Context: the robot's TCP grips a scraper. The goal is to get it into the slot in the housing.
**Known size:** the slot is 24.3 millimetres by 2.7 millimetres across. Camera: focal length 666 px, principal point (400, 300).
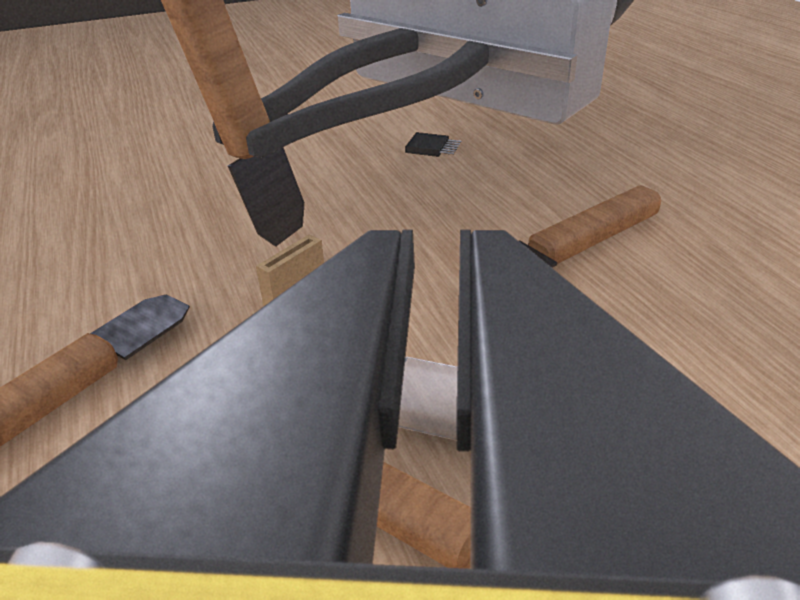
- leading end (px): (289, 236)
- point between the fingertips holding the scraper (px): (232, 140)
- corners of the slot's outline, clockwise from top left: (264, 265), (309, 238), (313, 240), (268, 267)
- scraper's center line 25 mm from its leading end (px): (264, 177)
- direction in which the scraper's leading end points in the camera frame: [0.25, 0.79, 0.56]
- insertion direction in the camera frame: [0.02, 0.80, 0.60]
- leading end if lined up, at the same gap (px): (285, 228)
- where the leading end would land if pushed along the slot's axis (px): (292, 260)
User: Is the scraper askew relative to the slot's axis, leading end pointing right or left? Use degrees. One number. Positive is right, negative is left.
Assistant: +12
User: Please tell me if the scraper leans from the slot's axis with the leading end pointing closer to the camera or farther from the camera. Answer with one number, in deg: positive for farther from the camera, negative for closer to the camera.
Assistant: -5
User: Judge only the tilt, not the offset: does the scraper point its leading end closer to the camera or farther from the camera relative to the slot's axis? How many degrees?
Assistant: 5° closer
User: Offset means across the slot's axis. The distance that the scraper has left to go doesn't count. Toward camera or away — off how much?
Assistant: 6 mm toward the camera.
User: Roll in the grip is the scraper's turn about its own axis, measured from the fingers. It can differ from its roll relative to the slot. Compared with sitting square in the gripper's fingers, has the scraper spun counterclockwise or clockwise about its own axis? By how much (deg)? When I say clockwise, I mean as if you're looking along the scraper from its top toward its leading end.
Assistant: 1° counterclockwise
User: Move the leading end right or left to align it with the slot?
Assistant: left
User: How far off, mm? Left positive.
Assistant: -1 mm
